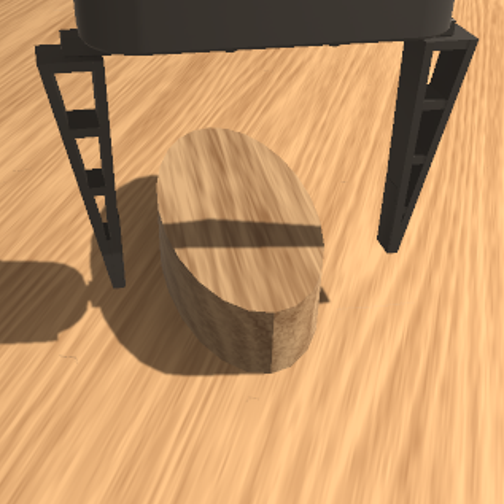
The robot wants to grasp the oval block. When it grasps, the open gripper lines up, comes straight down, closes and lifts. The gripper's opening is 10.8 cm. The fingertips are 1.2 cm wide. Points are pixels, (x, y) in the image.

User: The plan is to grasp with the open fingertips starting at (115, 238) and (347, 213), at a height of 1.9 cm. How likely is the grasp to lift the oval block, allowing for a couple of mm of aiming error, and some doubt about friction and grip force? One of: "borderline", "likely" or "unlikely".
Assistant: likely
